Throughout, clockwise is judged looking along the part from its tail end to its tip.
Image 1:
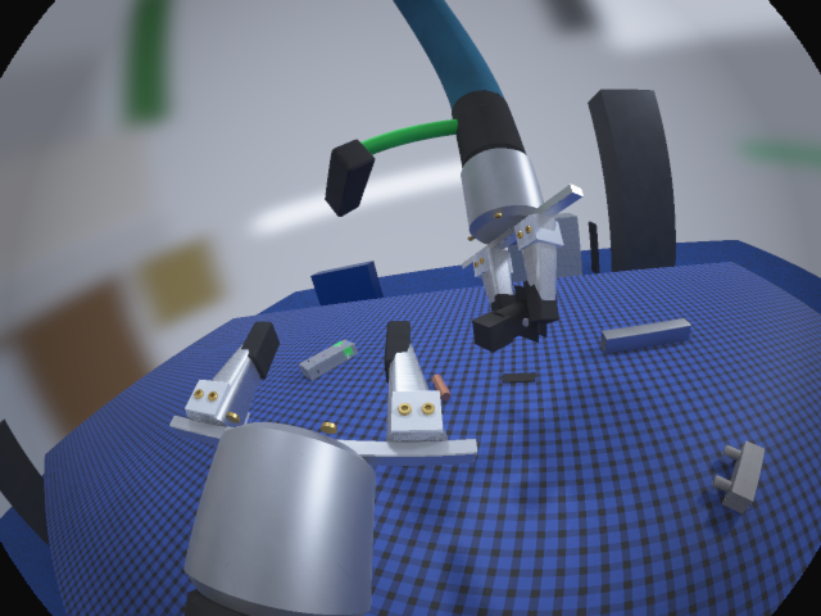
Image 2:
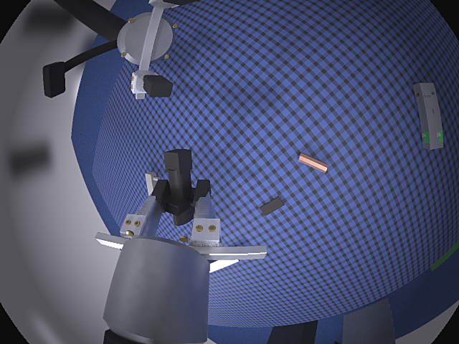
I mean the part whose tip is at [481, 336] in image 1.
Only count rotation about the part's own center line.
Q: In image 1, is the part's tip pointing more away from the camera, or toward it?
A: Toward
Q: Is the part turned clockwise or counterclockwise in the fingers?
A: Counterclockwise
